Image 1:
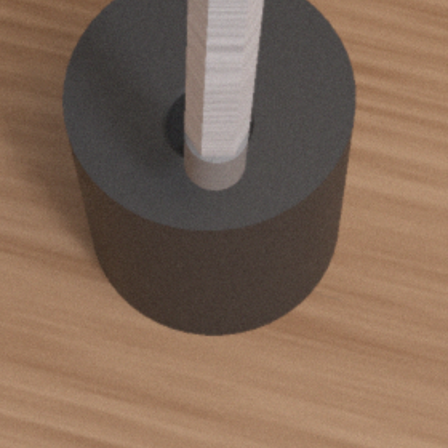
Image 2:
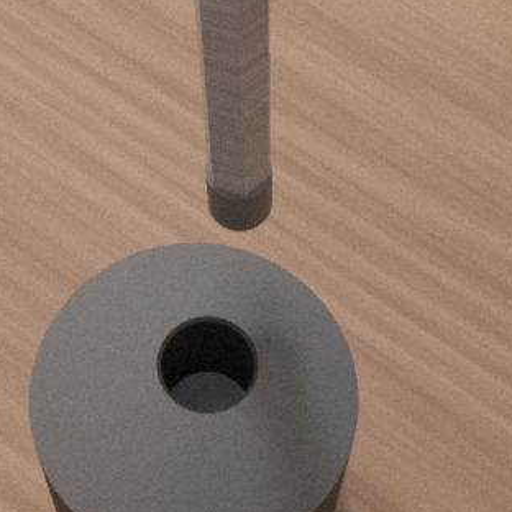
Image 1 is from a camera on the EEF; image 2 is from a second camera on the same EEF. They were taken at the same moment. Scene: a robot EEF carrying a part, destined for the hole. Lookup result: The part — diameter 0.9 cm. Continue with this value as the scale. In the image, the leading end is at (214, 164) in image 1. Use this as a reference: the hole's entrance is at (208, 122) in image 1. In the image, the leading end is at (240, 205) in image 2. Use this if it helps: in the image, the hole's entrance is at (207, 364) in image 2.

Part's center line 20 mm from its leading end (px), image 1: (218, 106)
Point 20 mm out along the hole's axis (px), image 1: (205, 66)
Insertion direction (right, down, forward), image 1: [0.00, 0.41, 0.91]
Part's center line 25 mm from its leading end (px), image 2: (236, 120)
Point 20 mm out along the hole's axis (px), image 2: (207, 317)
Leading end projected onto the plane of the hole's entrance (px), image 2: (237, 261)
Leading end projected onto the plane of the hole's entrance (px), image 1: (216, 218)
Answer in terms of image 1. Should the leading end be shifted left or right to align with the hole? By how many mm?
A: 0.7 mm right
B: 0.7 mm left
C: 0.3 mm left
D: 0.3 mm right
B
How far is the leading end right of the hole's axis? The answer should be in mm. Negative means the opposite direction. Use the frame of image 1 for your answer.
+0.7
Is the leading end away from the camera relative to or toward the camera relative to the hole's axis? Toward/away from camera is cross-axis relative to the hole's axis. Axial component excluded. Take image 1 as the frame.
Toward
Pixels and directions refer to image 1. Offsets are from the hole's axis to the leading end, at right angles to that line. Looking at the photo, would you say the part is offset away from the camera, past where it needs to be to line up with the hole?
No
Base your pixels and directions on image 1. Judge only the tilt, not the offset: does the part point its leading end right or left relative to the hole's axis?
Left
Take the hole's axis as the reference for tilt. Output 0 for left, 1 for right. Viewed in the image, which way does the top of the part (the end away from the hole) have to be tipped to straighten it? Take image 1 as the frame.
0
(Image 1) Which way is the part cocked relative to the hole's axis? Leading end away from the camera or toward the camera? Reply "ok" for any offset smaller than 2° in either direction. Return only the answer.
ok
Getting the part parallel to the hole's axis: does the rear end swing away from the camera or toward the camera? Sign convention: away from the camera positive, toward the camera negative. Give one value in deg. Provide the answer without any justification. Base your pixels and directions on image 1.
+1
